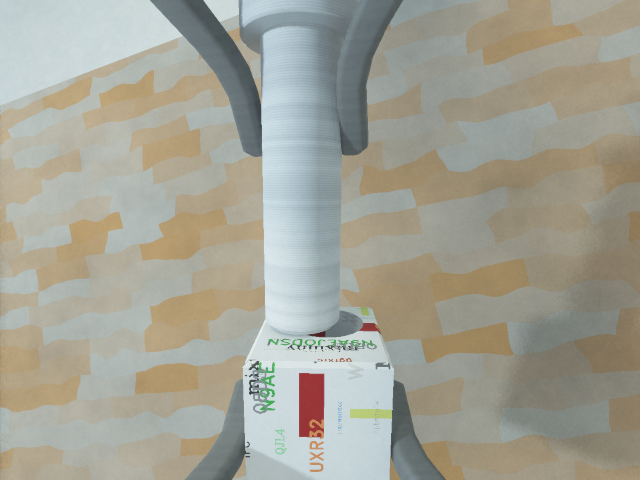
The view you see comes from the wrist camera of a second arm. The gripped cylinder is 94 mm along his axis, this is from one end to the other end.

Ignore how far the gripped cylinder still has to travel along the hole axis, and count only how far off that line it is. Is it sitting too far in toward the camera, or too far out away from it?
Too far in toward the camera
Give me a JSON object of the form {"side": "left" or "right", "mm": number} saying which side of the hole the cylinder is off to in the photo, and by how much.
{"side": "left", "mm": 7.9}
